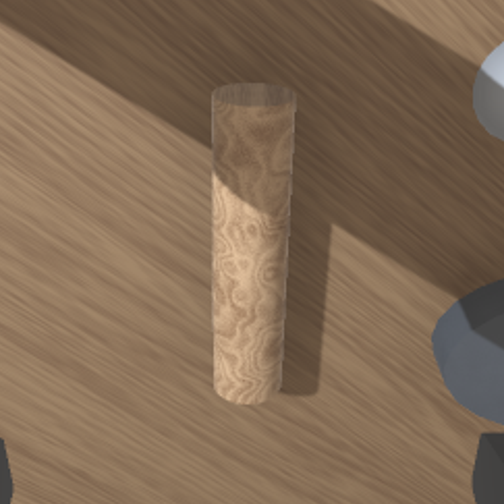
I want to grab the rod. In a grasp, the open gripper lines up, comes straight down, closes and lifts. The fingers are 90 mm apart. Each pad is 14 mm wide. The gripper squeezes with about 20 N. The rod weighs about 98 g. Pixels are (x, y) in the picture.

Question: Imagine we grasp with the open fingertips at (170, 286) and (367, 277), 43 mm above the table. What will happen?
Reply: The fingers miss it, and close on air.
